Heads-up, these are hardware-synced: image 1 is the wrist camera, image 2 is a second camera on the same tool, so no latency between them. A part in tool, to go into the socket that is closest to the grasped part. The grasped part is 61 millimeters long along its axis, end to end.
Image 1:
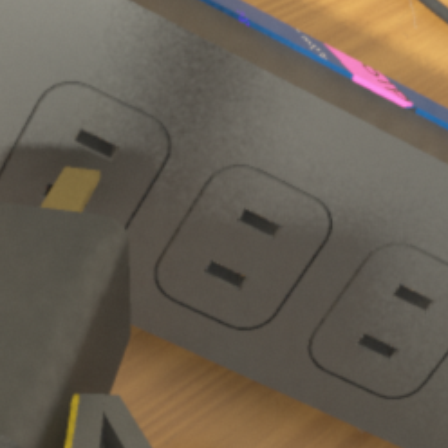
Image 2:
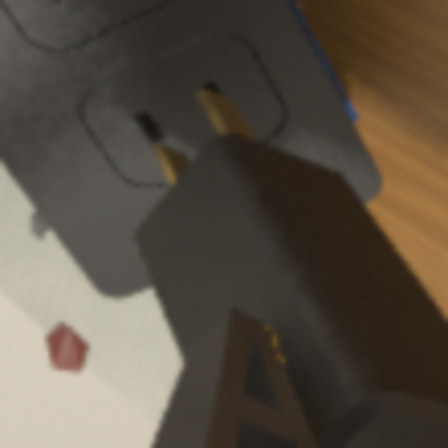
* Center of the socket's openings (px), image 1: (79, 172)
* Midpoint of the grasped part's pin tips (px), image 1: (84, 202)
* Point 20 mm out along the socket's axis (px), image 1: (67, 233)
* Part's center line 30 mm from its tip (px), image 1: (21, 319)
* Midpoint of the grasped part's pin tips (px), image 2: (190, 122)
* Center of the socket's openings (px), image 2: (182, 113)
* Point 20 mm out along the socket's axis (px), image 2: (203, 192)
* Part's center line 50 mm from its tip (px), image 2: (344, 397)
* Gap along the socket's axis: 6.3 mm
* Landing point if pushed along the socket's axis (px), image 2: (184, 100)
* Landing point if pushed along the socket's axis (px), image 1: (87, 184)
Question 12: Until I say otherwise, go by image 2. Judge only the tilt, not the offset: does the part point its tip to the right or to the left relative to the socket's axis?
Left
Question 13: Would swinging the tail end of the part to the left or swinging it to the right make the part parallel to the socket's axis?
Left
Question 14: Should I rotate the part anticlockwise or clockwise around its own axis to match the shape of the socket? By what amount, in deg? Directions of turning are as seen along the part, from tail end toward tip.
Clockwise, 29°
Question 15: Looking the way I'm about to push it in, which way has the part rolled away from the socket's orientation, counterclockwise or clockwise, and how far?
Counterclockwise, 29°.
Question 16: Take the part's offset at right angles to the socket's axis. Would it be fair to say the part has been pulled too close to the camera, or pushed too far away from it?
pulled
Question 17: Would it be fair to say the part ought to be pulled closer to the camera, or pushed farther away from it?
pushed
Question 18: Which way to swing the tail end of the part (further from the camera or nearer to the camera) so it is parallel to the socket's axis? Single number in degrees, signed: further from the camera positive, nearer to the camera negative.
-7
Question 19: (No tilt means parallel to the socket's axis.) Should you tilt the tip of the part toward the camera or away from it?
away
